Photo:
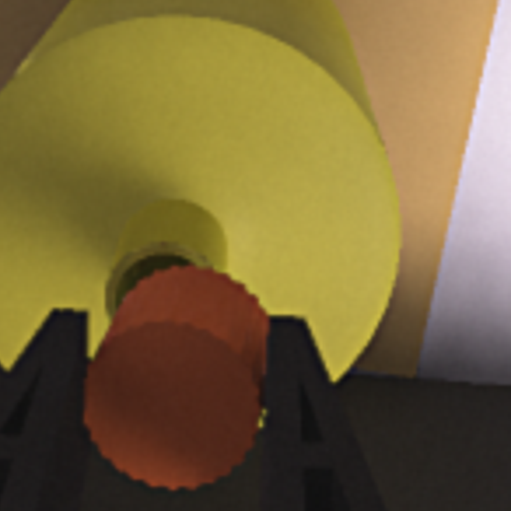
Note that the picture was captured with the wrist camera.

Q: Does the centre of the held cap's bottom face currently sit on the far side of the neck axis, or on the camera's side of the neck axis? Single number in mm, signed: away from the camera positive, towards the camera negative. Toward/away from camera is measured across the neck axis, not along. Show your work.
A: Leading end at (193, 342), neck at (164, 300)
Gap along the axis ≈ 8.8 mm
Pushed straight on, it lands at (197, 307)
Its miss has a component of 2.9 px away from the camera
Scale that way ≈ 7.88 px/mm
Offset = 2.9 / 7.88 = 0.4 mm
Answer: 0.4
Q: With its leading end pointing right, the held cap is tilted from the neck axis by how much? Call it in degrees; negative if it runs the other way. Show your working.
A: Leading end at (193, 342)
10 mm back along its center line: (177, 387)
If it were straight, that would be at (188, 388)
The difference has a component of 11.2 px left
At about 9.63 px/mm, that's 11.2 / 9.63 = 1.2 mm
Its tail end leans asin(1.2 / 10) = 7° that way, so its leading end points right
Answer: 7
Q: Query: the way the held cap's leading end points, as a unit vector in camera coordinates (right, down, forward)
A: [0.10, -0.17, 0.98]
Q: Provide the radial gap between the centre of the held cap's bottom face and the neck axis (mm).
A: 4.1
